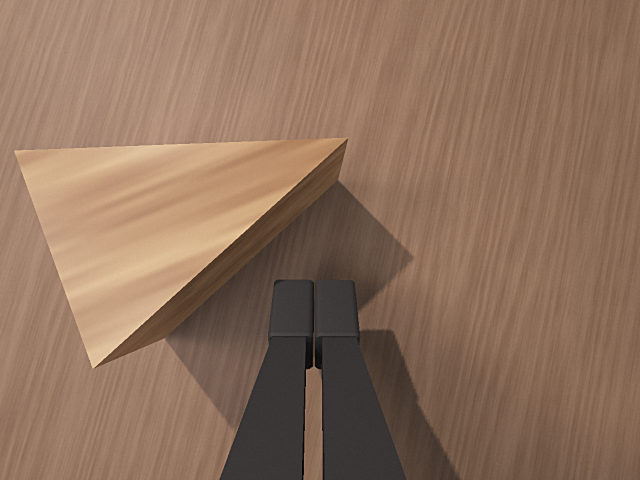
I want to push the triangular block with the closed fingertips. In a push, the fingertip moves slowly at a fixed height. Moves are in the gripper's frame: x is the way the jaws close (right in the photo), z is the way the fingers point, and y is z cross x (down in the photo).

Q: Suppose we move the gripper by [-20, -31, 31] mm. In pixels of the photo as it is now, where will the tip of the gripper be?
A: [240, 130]

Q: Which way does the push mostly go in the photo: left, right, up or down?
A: up

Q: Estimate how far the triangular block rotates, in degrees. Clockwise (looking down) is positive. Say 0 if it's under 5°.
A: -42

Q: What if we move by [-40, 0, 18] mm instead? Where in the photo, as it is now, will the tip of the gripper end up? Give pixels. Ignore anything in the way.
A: [176, 250]
